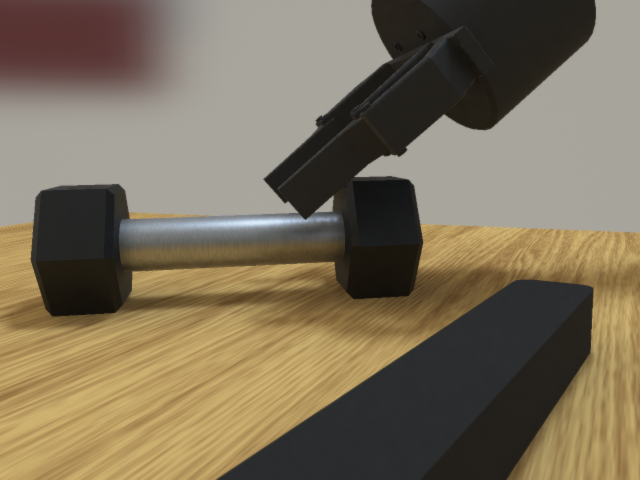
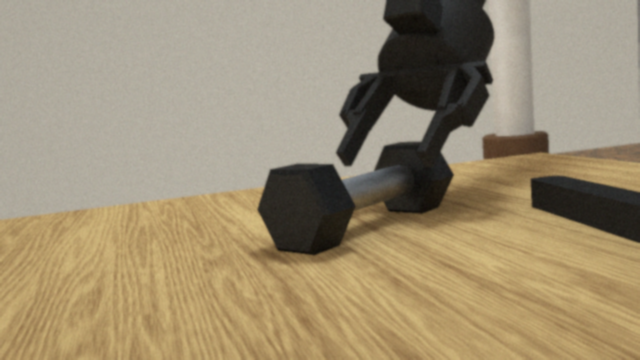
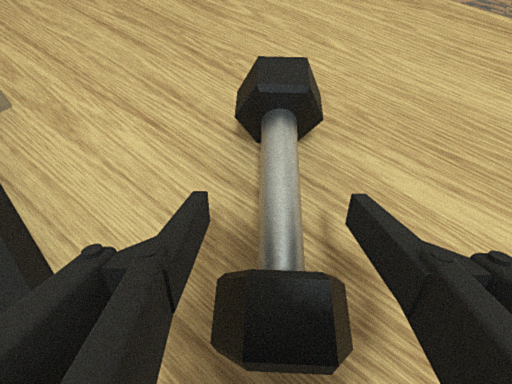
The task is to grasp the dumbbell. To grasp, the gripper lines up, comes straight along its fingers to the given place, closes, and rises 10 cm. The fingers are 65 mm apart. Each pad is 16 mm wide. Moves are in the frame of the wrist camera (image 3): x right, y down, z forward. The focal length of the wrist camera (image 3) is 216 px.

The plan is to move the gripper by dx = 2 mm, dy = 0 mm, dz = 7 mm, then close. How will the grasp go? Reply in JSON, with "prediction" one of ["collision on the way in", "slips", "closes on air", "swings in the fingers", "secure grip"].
{"prediction": "slips"}

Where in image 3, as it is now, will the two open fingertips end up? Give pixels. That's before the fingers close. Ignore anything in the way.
[215, 206] and [345, 208]

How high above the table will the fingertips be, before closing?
41 mm

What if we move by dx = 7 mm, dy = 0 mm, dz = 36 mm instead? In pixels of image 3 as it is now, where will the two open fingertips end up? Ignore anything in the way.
[231, 203] and [334, 204]

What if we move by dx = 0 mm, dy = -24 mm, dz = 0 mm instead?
[209, 157] and [348, 159]

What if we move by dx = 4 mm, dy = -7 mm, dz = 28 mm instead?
[225, 192] and [333, 194]

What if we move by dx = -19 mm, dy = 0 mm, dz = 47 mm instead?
[195, 202] and [290, 203]
